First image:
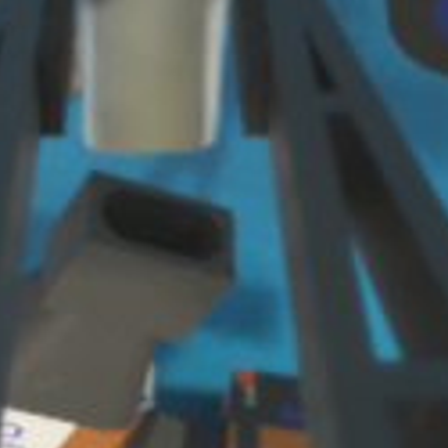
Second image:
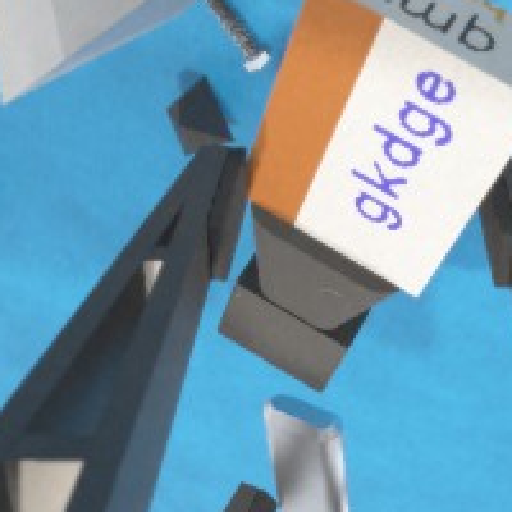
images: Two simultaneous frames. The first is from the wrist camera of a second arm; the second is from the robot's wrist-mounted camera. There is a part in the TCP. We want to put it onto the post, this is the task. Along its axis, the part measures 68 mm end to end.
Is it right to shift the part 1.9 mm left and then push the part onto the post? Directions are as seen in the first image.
No. Tilt the part's tail end 23.1° right and 3.1° farther from the camera, pivoting on its leading end. Turn it 4.5° clockwise, as seen from its tail end. Then make that move, and slide it straight on.

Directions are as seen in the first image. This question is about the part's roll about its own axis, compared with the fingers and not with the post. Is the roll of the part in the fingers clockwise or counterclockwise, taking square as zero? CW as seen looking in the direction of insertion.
Clockwise

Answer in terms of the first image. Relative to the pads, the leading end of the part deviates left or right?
Right
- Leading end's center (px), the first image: (163, 224)
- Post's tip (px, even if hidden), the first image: (149, 137)
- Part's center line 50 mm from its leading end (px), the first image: (12, 420)
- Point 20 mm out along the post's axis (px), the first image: (146, 241)
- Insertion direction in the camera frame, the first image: [0.02, -0.69, -0.72]
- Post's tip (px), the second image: (302, 411)
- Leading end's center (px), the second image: (283, 338)
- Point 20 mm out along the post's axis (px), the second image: (291, 327)
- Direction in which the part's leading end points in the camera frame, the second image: [-0.30, 0.63, 0.72]
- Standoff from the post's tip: 16.6 mm
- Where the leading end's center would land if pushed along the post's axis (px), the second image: (292, 407)
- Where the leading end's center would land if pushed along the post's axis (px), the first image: (167, 136)

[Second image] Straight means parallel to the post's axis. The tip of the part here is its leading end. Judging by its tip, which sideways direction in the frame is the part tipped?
Left

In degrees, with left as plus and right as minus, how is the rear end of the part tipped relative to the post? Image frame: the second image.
-17.9°
